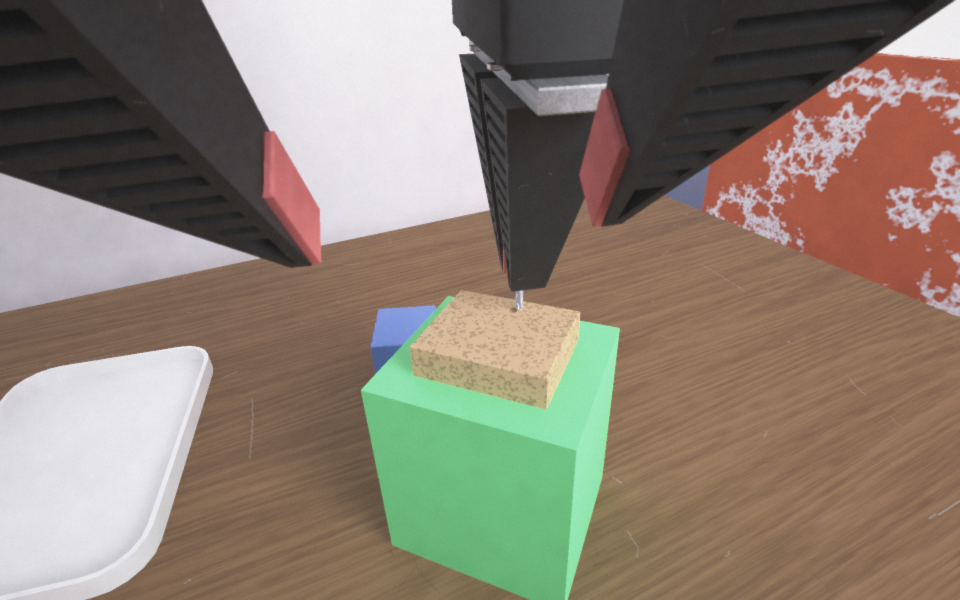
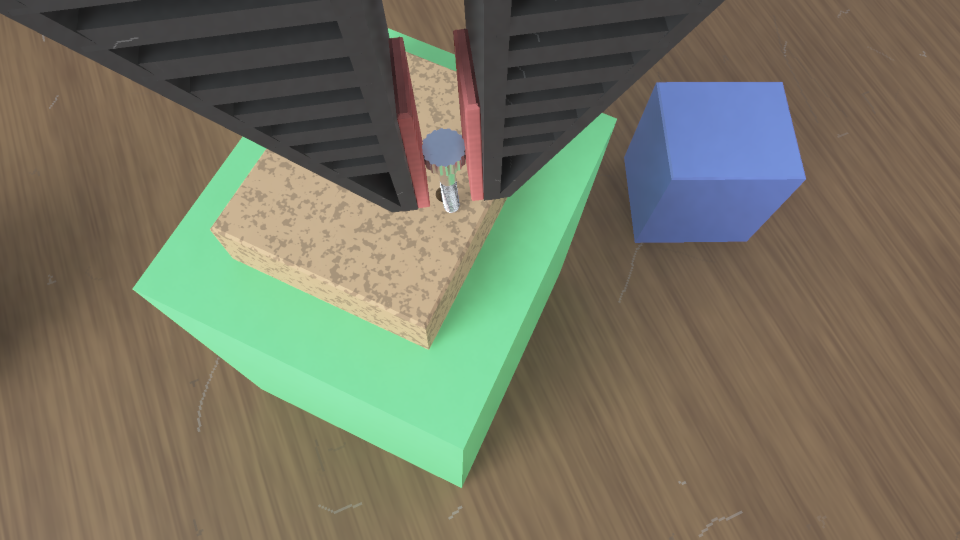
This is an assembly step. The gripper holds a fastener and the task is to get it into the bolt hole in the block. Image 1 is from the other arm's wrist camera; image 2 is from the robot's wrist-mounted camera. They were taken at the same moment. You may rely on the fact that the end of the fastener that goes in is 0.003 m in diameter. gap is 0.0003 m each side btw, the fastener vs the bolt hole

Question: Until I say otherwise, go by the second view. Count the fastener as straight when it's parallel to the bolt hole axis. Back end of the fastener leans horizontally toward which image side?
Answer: Left

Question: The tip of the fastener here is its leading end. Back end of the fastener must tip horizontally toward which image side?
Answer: Right

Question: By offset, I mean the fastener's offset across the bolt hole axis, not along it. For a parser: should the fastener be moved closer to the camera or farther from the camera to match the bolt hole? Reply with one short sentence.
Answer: It should be moved farther from the camera.

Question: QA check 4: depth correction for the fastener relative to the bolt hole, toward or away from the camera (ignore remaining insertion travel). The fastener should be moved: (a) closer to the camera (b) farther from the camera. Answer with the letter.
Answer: b

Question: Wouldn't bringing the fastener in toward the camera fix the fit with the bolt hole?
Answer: No

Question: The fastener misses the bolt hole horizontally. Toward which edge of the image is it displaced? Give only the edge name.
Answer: right

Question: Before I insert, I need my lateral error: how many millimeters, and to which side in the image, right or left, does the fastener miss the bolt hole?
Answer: 1.2 mm, right
